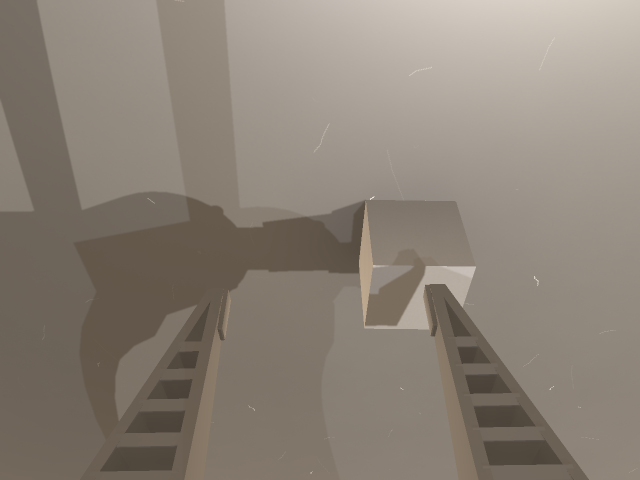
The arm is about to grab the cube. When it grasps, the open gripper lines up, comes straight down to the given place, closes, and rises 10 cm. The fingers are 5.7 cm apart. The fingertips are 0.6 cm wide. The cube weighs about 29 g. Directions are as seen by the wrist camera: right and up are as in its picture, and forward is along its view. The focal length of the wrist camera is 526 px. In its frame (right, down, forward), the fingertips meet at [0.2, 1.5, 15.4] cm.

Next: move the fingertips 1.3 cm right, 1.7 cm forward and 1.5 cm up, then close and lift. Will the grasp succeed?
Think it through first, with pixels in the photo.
Open fingertips: [280, 243] and [455, 240]
Their height above the table: 2.0 cm
Way in: a finger hits the cube at [463, 266].
Answer: No

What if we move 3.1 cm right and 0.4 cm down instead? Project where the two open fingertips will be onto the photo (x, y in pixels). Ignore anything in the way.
[334, 307] and [528, 303]

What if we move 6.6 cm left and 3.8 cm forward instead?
[66, 283] and [221, 280]
